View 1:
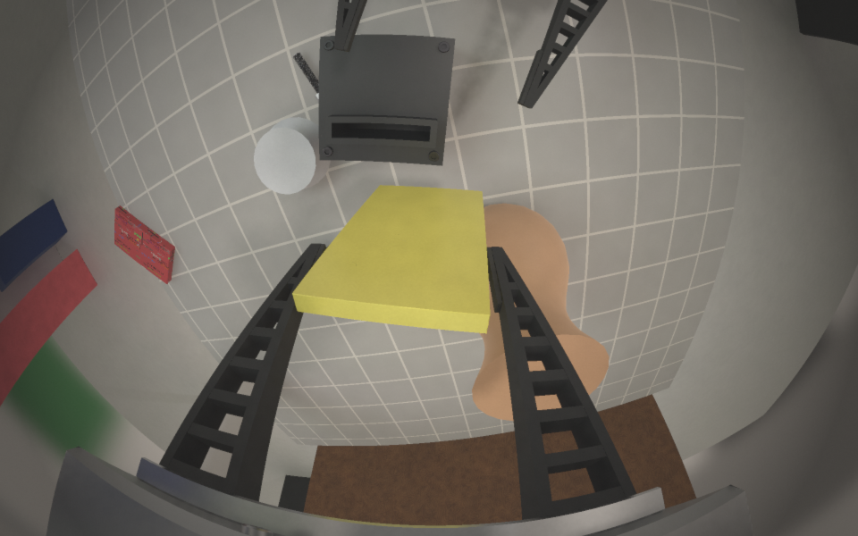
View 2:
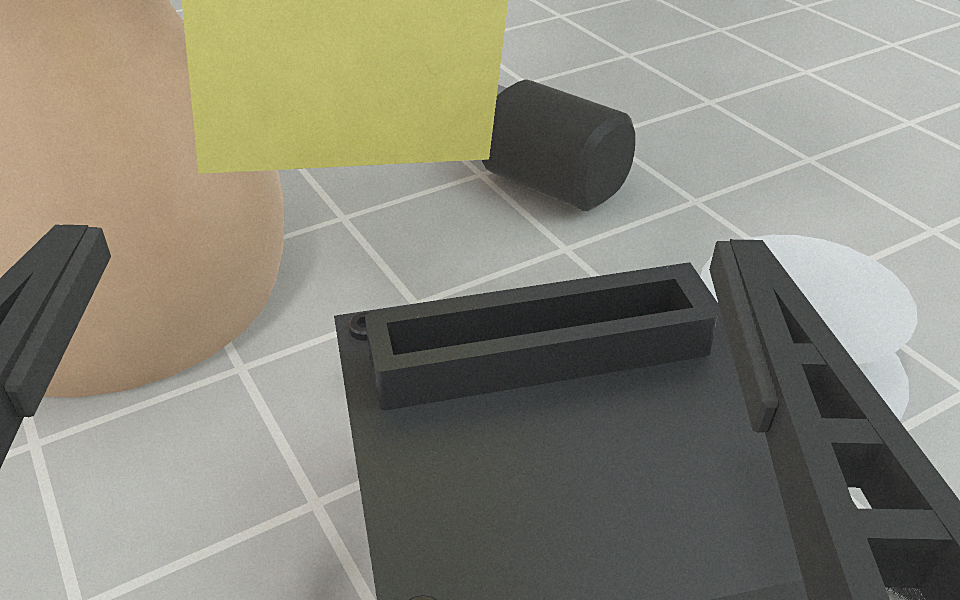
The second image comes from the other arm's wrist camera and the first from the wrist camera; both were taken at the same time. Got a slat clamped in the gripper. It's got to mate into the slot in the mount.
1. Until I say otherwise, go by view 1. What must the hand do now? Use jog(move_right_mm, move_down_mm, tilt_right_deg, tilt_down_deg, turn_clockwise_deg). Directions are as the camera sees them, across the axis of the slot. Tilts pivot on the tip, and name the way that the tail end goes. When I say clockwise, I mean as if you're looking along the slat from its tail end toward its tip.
jog(-26.4, -28.4, 7, 1, 3)
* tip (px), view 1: [430, 193]
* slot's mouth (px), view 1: [379, 131]
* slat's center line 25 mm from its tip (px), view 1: [422, 212]
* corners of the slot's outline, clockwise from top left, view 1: [331, 122], [430, 126], [429, 141], [331, 137]
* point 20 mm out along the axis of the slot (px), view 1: [373, 137]
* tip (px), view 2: [347, 158]
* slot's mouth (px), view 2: [541, 315]
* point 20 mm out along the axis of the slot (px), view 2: [544, 218]
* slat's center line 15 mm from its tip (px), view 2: [348, 78]
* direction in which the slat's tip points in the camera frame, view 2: [-0.10, 0.79, 0.61]
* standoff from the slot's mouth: 20.4 mm
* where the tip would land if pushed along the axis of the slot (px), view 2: [358, 252]
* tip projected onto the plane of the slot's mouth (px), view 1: [430, 180]
